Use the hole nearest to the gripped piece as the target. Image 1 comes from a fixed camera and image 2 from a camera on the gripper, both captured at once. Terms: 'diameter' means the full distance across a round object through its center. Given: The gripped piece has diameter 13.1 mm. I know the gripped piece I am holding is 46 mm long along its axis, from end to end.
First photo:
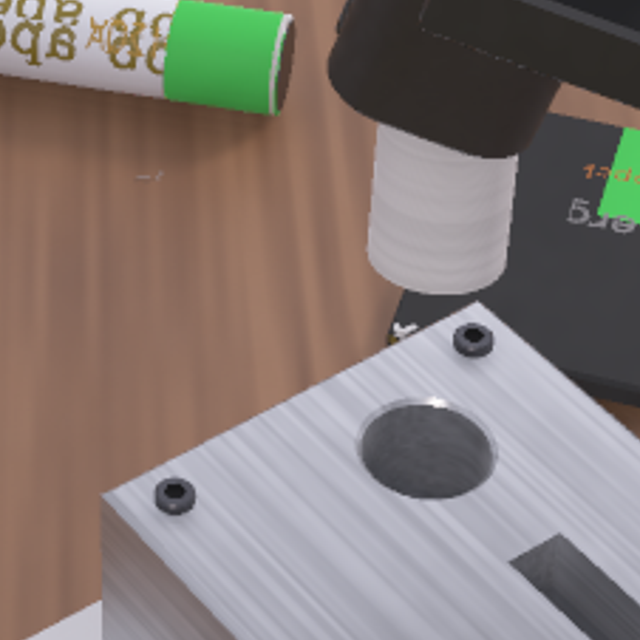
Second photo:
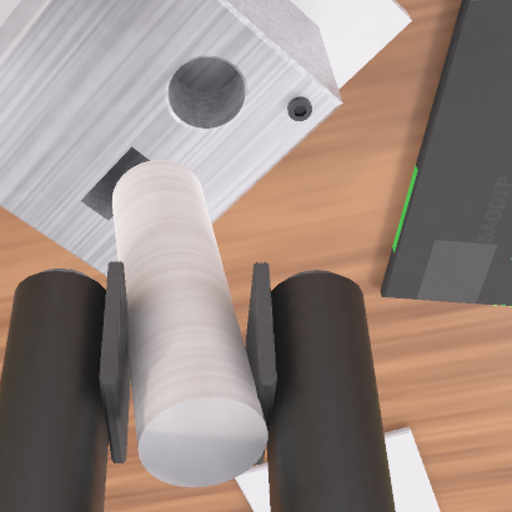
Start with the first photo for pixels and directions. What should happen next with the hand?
Swing the gripped piece's rear end 8° nearer to the camera, pivoting on its tip. Shift the gripped piece 0.8 mm to the right and 7.4 mm further from the camera. Then push it straight in.
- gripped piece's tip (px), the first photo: (436, 254)
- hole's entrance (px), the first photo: (426, 447)
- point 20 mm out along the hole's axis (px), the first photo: (439, 310)
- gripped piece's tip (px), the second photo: (157, 199)
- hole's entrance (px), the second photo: (206, 95)
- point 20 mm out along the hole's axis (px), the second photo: (208, 150)
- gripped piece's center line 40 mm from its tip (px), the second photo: (195, 399)
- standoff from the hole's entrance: 34.6 mm
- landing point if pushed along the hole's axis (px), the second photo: (164, 94)
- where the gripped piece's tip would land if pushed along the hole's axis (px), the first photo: (414, 499)
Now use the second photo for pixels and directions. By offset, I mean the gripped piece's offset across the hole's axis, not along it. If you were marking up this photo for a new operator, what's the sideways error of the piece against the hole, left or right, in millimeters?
Left, 7.5 mm
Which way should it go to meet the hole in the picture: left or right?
Right
